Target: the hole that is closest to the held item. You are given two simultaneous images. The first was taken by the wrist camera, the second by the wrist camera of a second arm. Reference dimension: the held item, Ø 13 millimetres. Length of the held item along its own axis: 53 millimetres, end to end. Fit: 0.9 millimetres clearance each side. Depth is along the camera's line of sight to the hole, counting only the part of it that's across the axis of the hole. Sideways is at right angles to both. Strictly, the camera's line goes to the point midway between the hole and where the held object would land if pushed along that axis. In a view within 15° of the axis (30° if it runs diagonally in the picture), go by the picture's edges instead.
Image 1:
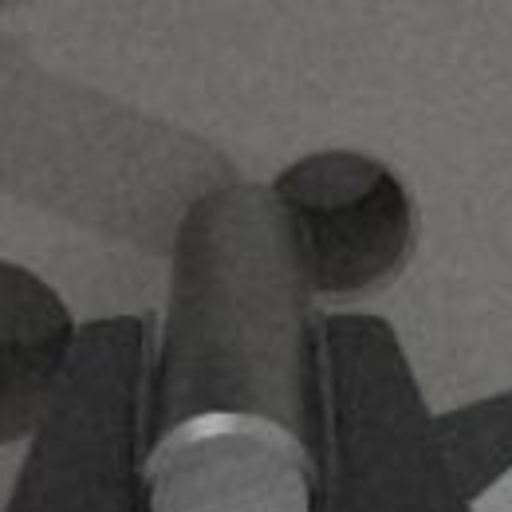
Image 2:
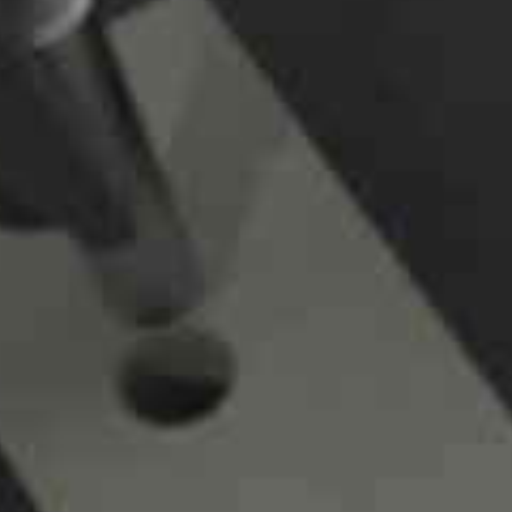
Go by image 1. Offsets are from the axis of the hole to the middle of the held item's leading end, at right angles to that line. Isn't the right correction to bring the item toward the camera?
No

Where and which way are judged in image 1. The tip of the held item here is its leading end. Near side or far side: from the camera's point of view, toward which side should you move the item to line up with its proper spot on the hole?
Far side

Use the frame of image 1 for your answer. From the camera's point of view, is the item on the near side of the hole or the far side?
The near side.

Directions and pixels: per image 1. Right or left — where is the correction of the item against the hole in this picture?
Right
